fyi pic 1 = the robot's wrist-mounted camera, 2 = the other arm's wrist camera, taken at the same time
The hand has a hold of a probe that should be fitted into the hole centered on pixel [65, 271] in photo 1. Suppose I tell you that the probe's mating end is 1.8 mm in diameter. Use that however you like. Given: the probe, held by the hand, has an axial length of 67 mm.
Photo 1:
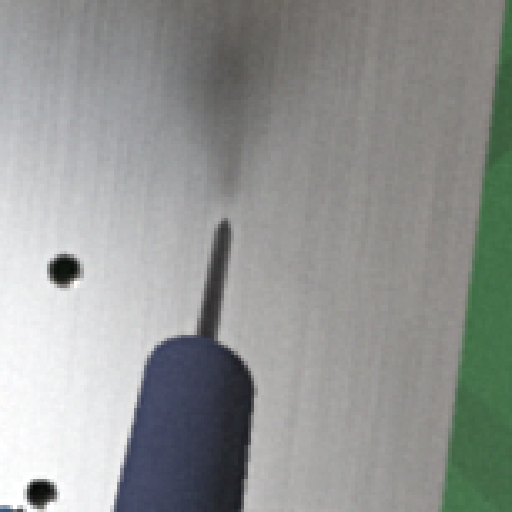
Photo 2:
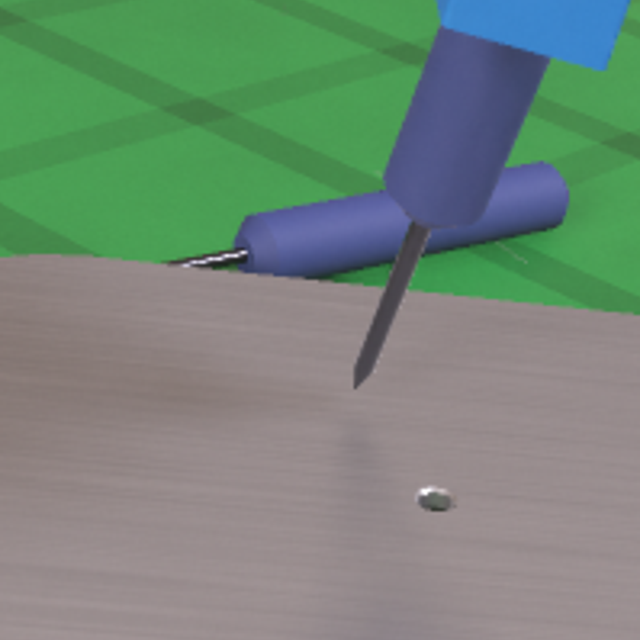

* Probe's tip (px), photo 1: (226, 217)
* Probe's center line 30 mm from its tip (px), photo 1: (187, 449)
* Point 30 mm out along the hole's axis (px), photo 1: (76, 445)
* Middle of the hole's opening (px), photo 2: (436, 499)
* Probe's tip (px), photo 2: (355, 388)
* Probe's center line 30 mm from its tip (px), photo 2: (463, 121)
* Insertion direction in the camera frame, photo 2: [-0.14, 0.84, 0.52]
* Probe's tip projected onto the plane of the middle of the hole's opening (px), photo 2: (354, 403)
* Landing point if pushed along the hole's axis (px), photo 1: (223, 211)
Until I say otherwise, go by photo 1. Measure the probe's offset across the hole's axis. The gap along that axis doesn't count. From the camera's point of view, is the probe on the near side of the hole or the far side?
The near side.
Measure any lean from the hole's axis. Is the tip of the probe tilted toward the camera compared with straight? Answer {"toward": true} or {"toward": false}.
{"toward": true}
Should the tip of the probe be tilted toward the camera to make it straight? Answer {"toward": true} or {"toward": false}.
{"toward": false}
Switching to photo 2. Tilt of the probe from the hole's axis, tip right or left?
Left
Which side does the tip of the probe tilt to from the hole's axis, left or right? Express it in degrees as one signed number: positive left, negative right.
13.4
